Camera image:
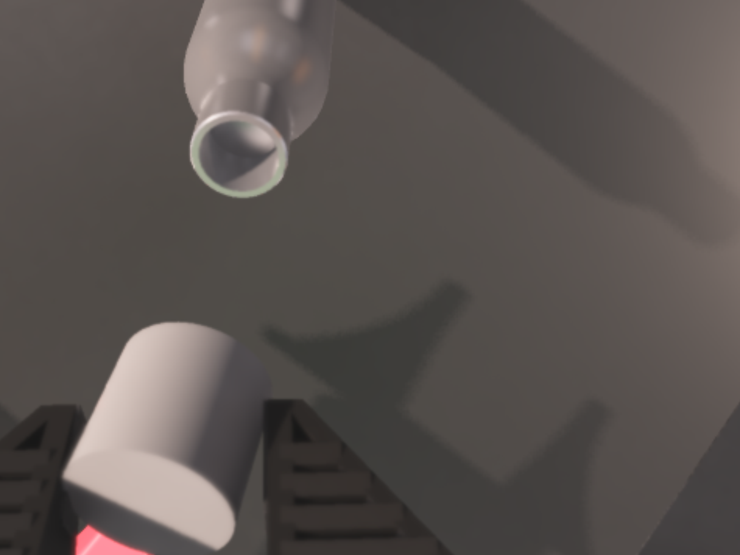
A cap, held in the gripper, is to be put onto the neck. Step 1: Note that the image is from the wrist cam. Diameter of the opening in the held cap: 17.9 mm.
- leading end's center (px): x=197, y=378
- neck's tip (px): x=238, y=157
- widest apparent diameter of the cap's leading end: 155 px
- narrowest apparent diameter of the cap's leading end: 101 px
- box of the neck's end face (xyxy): [189, 112, 287, 198]
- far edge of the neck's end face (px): x=229, y=197
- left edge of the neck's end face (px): x=190, y=145
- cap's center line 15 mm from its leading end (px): x=166, y=459
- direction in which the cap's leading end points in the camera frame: [0.19, -0.69, 0.70]
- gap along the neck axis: 38.8 mm
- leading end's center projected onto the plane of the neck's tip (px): x=230, y=222
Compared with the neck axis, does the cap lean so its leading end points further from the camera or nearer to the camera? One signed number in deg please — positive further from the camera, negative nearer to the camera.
-3
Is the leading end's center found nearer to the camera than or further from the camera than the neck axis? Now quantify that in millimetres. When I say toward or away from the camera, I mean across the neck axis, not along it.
further, 13.2 mm
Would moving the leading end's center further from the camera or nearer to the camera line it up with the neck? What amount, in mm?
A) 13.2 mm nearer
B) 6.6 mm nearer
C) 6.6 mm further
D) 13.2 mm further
A
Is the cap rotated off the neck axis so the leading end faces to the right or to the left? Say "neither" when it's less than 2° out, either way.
right
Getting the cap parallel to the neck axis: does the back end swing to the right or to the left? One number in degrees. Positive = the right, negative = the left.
+7
